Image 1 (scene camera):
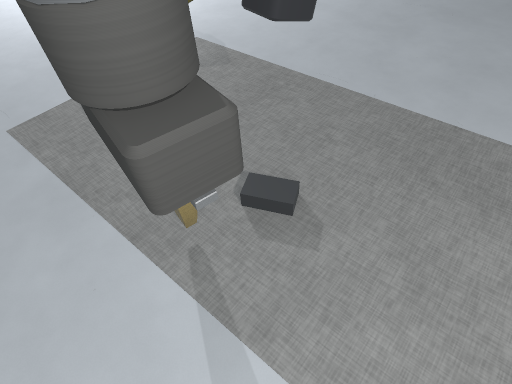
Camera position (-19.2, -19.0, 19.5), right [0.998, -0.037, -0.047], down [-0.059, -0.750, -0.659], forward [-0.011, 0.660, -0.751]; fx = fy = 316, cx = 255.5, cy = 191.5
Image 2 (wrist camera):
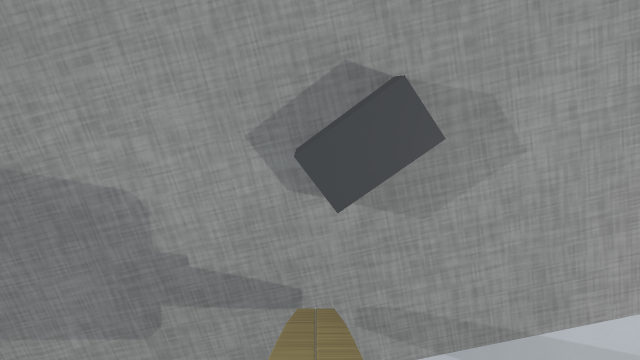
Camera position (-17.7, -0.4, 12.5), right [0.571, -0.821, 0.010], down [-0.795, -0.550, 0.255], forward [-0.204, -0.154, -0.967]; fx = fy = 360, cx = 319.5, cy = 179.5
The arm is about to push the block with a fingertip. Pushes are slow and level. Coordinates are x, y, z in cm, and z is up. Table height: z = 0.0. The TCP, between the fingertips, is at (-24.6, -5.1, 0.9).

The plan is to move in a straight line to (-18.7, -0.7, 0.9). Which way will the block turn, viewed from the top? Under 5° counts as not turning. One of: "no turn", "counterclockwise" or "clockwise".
clockwise

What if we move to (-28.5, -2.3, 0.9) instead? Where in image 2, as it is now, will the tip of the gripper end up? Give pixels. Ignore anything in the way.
(195, 355)

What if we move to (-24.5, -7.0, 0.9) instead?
(358, 340)

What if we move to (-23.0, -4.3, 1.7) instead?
(323, 284)

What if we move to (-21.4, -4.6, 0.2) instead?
(354, 236)
